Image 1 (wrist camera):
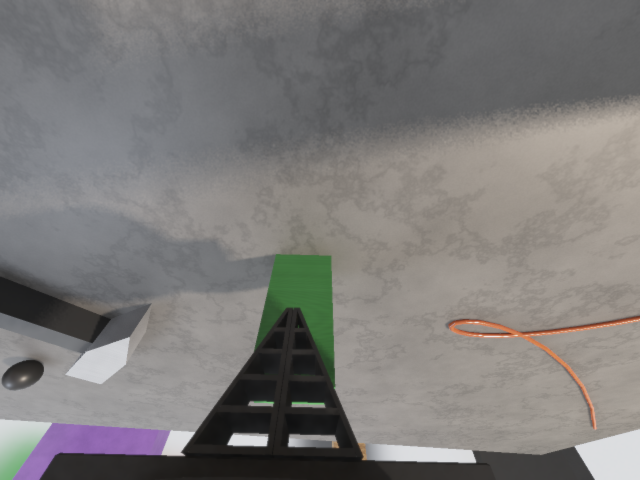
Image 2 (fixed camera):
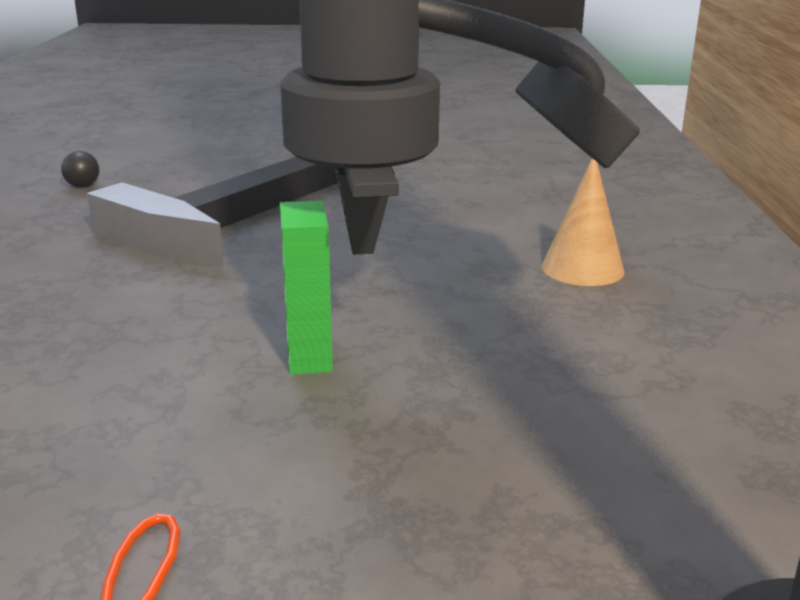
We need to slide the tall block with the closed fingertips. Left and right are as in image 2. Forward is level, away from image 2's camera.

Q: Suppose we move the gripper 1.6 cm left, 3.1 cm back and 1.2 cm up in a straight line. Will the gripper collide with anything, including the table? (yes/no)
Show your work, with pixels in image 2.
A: Path of the gripper's tip: (362, 252) to (324, 252)
Height above the table: 5.6 cm to 6.8 cm
After 1.9 cm, a finger hits the tall block at (326, 221).
Answer: yes
